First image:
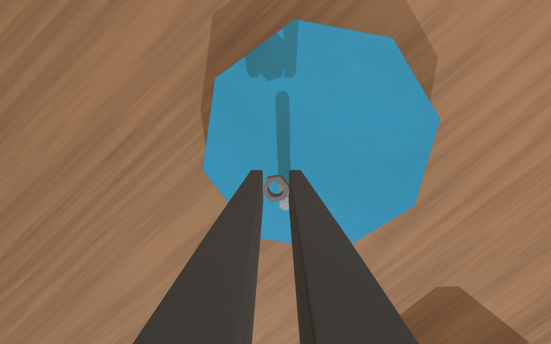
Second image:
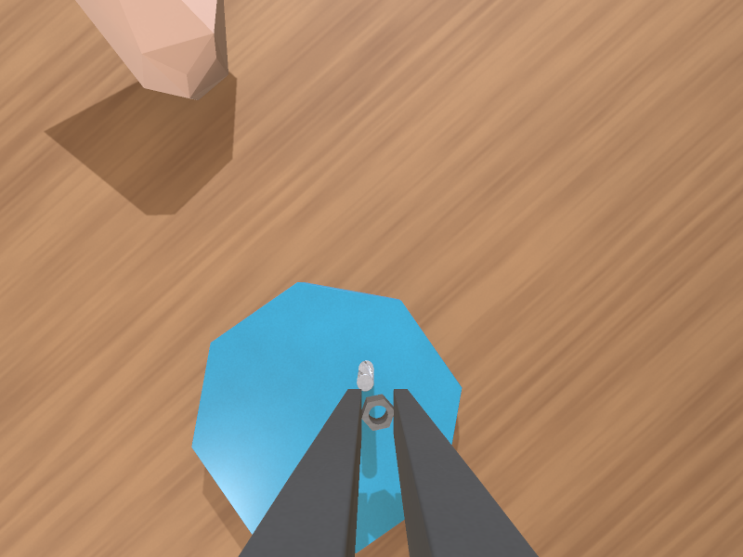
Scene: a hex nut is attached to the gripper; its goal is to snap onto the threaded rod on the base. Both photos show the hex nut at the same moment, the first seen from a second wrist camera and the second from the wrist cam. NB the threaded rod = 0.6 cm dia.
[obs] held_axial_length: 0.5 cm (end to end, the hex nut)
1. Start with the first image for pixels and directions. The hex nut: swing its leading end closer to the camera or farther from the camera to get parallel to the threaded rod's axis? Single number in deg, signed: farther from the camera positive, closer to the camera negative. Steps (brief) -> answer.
Leading end at [276, 186]
10 mm back along its center line: [274, 192]
If it were straight, that would be at [276, 194]
The difference has a component of 1.7 px closer to the camera
At about 2.47 px/mm, that's 1.7 / 2.47 = 0.7 mm
Its back end leans asin(0.7 / 10) = 4° that way, so its leading end points farther from the camera
Final answer: -4
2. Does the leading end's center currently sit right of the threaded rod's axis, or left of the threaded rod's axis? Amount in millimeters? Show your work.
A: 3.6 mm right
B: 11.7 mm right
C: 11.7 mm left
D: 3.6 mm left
Leading end at [276, 186], threaded rod at [285, 203]
Gap along the axis ≈ 1.7 mm
Pushed straight on, it lands at [276, 185]
Its miss has a component of 8.6 px left
Scale that way ≈ 2.42 px/mm
Offset = 8.6 / 2.42 = 3.6 mm
Final answer: D
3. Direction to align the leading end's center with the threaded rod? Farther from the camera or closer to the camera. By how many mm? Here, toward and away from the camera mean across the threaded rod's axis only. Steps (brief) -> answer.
The first image: leading end at [276, 186], threaded rod at [285, 203]
The second image: leading end at [376, 408], threaded rod at [365, 383]
Let g be the gap along the axis, d the offset away from the first image's camera, and s the offset to the right in the first image
s ≈ -3.6 mm
In the first image it looks -7.4 mm out along the axis: 0.36 g + 0.93 d + 0.03 s = -7.4
In the second image it looks 8.2 mm out along the axis: 0.25 g - 0.96 d + 0.1 s = 8.2
Solving: g = 1.7 mm, d = -8.5 mm
Final answer: farther, 8.5 mm
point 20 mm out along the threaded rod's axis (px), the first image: [287, 223]
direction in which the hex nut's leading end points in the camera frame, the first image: [0.09, -0.21, 0.97]
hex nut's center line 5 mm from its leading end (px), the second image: [378, 414]
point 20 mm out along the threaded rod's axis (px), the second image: [364, 400]
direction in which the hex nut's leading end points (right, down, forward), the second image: [-0.09, -0.06, 0.99]
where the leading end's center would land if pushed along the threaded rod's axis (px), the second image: [376, 407]
